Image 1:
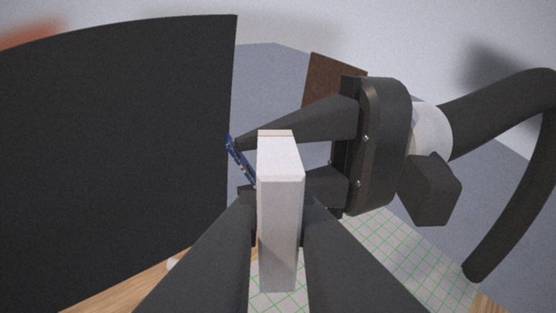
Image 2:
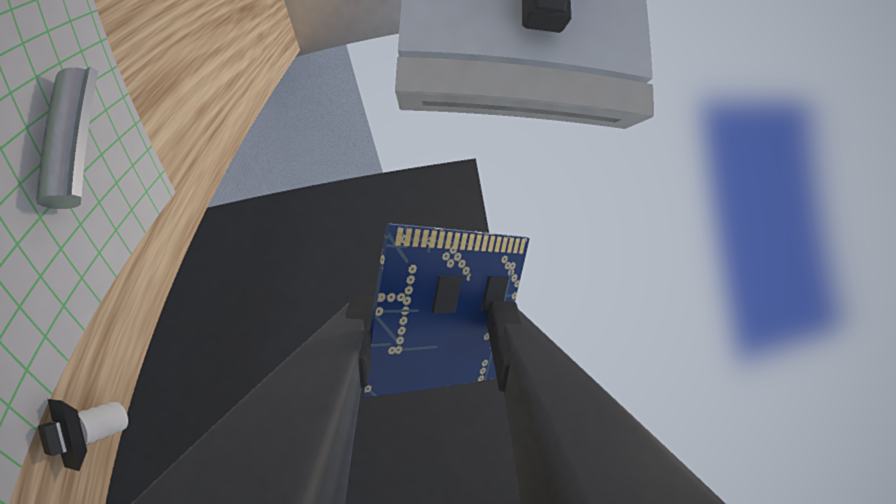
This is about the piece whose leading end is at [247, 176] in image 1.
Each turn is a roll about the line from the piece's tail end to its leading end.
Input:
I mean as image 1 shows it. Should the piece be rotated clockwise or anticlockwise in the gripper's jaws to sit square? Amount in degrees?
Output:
clockwise, 31.1 deg
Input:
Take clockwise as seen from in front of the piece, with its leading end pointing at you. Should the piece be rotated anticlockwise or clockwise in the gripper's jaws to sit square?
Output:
clockwise
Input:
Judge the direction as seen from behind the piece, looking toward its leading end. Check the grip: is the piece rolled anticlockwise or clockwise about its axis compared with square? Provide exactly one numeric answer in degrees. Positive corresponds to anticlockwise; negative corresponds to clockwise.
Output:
-31.1
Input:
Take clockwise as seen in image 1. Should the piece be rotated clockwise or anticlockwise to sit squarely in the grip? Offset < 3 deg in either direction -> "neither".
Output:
clockwise
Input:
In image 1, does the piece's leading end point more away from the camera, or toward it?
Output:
toward
